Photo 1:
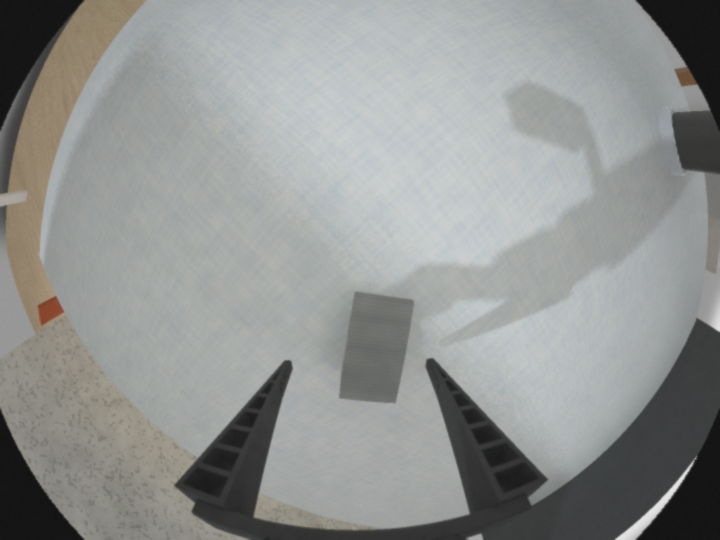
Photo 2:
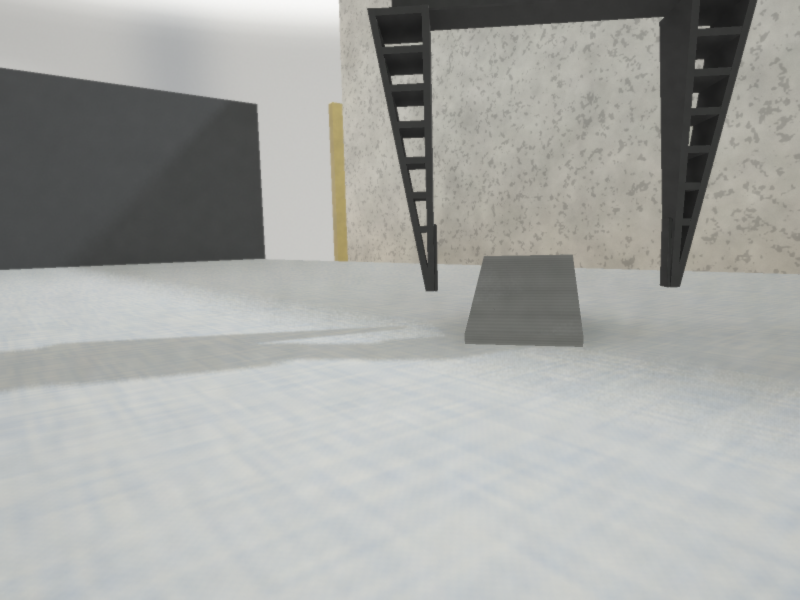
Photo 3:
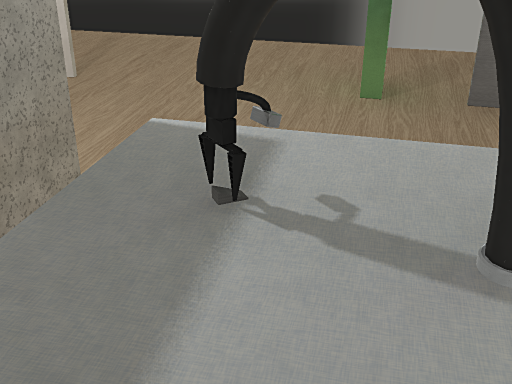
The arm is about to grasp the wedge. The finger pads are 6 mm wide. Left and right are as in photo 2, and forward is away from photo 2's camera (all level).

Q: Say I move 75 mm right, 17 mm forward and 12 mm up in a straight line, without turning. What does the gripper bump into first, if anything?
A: The wedge
